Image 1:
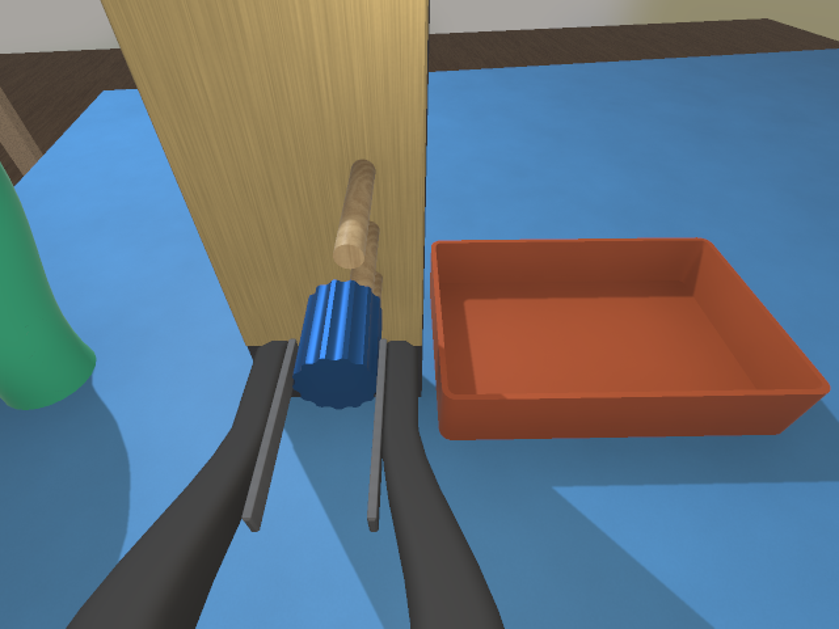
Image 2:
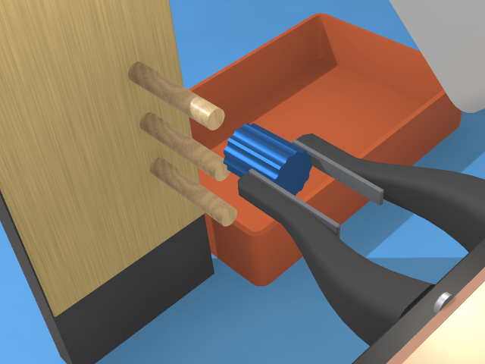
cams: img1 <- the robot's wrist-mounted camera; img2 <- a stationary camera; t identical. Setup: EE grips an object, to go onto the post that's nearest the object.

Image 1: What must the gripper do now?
Move the object 0.0010 m to the left and 0.0046 m nearer to the camera. Then guide it straight on.
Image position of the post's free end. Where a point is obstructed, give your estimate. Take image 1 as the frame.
(348, 257)
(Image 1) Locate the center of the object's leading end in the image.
(345, 307)
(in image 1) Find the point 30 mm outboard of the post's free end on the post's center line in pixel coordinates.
(330, 365)
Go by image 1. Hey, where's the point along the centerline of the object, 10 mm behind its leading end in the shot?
(341, 343)
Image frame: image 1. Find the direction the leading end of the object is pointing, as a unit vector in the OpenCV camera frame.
[-0.03, -0.70, 0.72]
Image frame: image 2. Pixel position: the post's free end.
(215, 119)
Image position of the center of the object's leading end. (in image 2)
(242, 147)
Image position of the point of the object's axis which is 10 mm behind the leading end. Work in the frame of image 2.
(267, 161)
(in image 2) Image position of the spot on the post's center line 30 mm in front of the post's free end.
(288, 163)
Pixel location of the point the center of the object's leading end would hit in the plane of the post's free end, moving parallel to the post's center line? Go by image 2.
(217, 132)
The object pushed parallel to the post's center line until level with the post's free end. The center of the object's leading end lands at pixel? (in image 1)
(350, 273)
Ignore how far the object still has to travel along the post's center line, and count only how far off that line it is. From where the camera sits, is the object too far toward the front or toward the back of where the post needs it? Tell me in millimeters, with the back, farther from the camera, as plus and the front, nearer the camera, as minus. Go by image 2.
+3.7 mm
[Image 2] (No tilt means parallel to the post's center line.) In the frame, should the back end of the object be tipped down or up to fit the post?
down
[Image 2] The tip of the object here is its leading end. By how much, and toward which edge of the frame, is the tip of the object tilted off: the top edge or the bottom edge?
1.8° toward the bottom edge
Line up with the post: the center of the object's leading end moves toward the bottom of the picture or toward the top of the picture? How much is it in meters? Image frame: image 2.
0.0029 m up
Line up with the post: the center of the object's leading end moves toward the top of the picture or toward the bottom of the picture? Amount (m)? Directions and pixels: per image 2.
0.0029 m up
